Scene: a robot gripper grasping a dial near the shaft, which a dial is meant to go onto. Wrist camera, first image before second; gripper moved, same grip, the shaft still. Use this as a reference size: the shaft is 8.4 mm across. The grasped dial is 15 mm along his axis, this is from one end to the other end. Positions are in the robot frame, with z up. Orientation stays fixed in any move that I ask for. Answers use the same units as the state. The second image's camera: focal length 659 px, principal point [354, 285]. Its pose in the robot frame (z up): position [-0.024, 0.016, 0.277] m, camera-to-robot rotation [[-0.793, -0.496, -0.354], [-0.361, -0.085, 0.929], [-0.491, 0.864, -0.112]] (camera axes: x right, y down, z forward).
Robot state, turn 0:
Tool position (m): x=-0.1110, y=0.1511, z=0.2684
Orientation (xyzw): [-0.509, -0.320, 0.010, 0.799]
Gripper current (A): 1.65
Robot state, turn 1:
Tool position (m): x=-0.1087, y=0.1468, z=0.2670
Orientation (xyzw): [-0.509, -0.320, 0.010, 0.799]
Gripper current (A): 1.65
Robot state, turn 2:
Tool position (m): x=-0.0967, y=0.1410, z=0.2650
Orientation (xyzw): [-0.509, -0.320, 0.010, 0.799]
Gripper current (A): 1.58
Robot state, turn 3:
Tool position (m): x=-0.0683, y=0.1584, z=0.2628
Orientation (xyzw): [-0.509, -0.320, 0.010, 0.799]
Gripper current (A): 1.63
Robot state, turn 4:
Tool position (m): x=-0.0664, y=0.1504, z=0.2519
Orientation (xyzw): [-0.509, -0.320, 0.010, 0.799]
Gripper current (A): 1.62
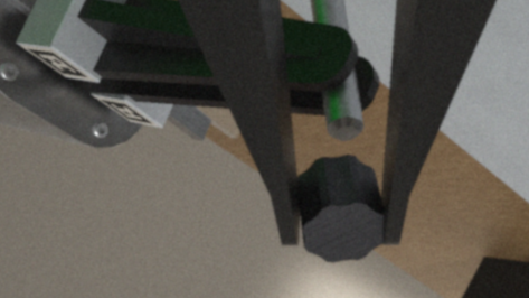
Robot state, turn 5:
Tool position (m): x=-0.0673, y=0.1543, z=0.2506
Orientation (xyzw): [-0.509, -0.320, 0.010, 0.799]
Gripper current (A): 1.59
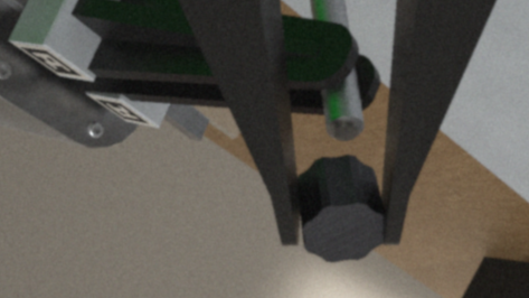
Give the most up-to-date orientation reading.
[-0.509, -0.320, 0.010, 0.799]

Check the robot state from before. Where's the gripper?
x=-0.0673, y=0.1543, z=0.2506
